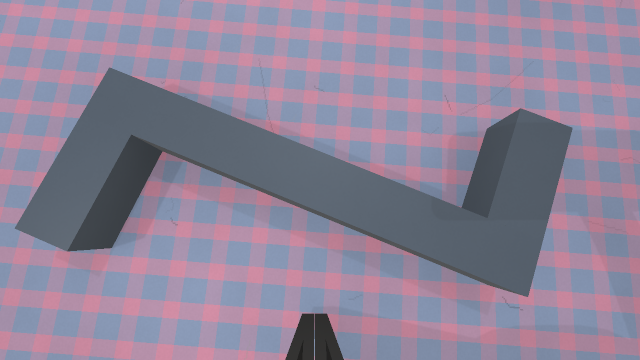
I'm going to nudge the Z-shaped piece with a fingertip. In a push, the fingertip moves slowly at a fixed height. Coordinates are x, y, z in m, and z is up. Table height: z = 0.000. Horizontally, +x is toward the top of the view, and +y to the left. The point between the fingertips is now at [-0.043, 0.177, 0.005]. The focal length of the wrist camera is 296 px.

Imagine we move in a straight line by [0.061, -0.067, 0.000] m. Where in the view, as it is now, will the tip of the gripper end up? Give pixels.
[483, 153]

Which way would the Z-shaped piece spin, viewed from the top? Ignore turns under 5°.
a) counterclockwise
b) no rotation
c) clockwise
a

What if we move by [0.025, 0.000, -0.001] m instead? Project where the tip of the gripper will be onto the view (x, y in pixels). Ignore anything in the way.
[314, 245]

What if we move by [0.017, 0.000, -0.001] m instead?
[314, 269]

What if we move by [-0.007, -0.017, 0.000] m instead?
[364, 338]
